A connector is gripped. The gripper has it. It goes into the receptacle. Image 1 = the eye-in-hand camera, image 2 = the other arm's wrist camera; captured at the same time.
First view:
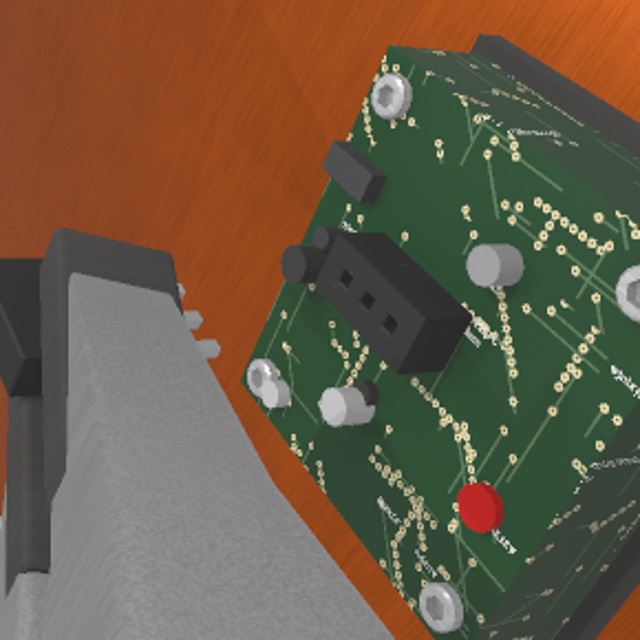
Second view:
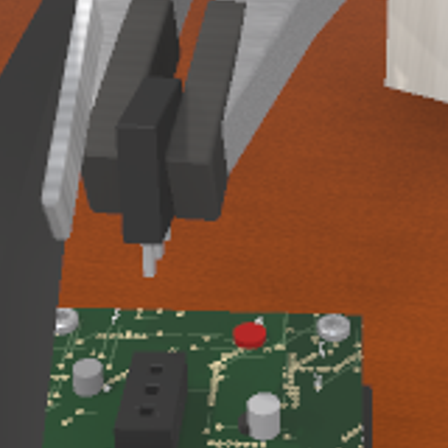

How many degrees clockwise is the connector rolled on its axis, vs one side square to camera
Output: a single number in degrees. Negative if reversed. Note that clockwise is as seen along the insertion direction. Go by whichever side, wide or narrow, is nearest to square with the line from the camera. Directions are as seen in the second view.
16
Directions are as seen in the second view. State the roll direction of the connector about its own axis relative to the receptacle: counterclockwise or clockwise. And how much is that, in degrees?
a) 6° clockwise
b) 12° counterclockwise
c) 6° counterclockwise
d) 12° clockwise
a
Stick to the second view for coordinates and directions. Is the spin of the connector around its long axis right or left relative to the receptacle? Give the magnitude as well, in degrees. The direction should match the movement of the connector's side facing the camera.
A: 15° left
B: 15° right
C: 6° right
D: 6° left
D
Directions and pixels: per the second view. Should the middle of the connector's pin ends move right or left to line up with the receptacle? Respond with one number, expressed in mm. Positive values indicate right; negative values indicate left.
-2.0
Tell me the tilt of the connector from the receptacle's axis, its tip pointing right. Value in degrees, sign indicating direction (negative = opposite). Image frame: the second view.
1
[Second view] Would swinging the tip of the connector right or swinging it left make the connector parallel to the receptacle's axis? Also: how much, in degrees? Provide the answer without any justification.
1° left
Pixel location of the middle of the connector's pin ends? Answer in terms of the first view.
[198, 319]
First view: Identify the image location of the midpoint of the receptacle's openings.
[366, 301]
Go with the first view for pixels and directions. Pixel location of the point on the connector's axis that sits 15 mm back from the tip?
[93, 322]
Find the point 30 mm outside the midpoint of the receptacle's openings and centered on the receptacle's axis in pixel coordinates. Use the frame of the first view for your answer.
[180, 308]
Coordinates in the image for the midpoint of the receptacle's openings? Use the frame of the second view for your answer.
[151, 388]
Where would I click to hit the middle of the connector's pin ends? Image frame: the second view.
[157, 255]
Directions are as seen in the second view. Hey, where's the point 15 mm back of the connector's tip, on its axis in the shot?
[153, 174]
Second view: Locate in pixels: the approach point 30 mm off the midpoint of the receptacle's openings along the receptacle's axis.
[144, 237]
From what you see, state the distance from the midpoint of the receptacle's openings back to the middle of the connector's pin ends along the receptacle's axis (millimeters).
26.6
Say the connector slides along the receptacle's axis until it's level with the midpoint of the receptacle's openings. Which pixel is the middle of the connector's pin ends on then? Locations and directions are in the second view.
[163, 389]
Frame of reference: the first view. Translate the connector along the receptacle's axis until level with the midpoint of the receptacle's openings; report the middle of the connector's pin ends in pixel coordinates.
[360, 312]
